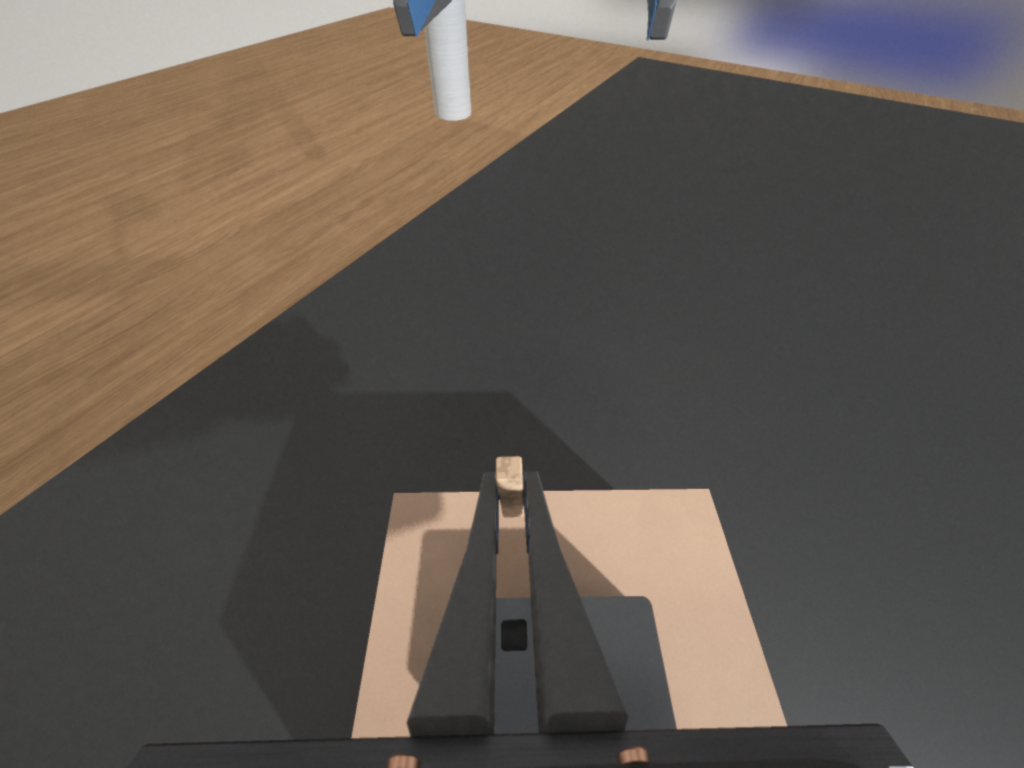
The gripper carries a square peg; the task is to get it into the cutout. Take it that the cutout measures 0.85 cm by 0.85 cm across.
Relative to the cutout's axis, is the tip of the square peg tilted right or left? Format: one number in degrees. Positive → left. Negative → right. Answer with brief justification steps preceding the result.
Tip at [513, 506]
30 mm back along its center line: [509, 473]
If it were straight, that would be at [513, 478]
The difference has a component of 4.2 px left
At about 3.13 px/mm, that's 4.2 / 3.13 = 1.3 mm
Its rear end leans asin(1.3 / 30) = 2° that way, so its tip points right
Answer: -2
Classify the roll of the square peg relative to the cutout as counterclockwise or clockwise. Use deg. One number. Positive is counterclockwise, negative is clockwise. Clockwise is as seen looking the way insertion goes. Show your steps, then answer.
Across its tip, its midline runs from [503, 507] to [522, 506]
Matched to the cutout, that would run from [503, 507] to [522, 506]
So it's rolled about 0°
Answer: 0
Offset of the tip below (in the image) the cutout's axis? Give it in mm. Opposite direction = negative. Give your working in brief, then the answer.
Tip at [513, 506], cutout at [514, 634]
Gap along the axis ≈ 0.5 mm
Pushed straight in, it lands at [513, 507]
Its miss has a component of 126.4 px up in the image
Scale that way ≈ 3.12 px/mm
Offset = 126.4 / 3.12 = 40.5 mm
Answer: -40.5
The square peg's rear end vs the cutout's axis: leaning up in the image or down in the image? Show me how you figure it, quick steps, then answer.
Tip at [513, 506]
30 mm back along its center line: [509, 473]
If it were straight, that would be at [513, 478]
The difference has a component of 5.3 px up in the image
At about 3.02 px/mm, that's 5.3 / 3.02 = 1.8 mm
Its rear end leans asin(1.8 / 30) = 3° that way, so its tip points down in the image
Answer: Up
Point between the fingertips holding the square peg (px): [510, 478]
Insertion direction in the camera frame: [0.00, 0.57, 0.82]
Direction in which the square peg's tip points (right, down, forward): [0.04, 0.62, 0.78]
